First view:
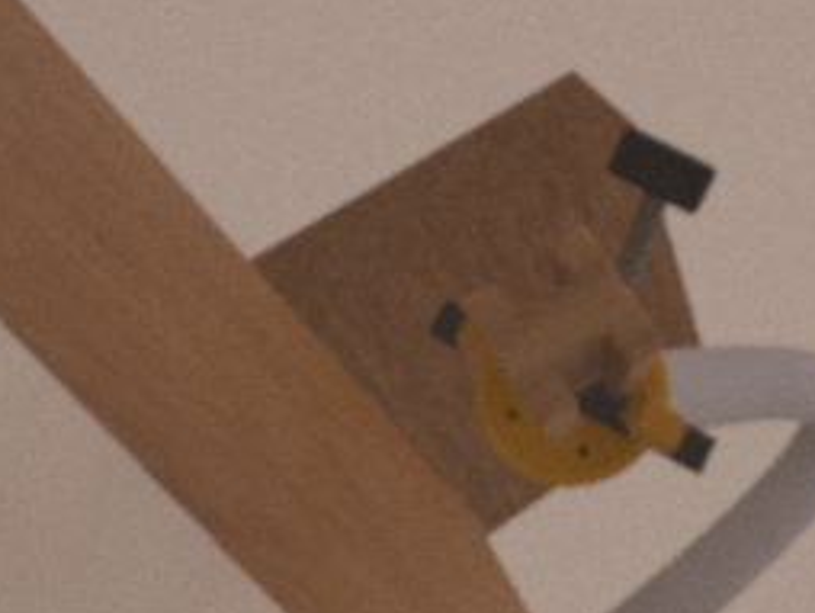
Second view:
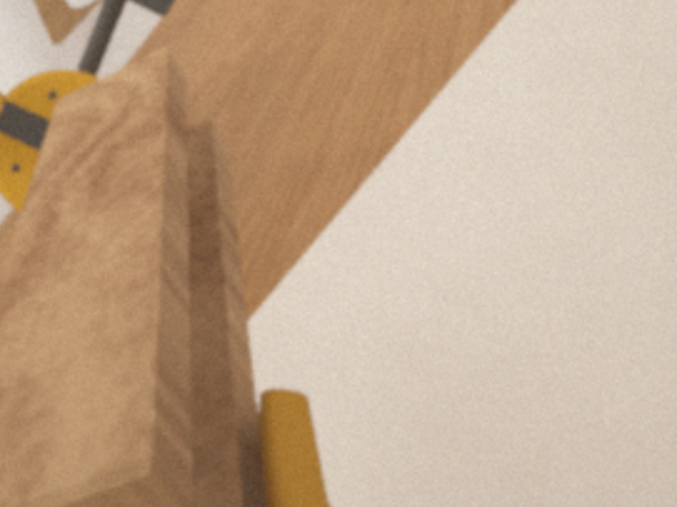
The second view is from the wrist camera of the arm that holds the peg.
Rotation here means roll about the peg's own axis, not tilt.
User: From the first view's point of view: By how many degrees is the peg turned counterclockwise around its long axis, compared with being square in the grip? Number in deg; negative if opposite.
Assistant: -28
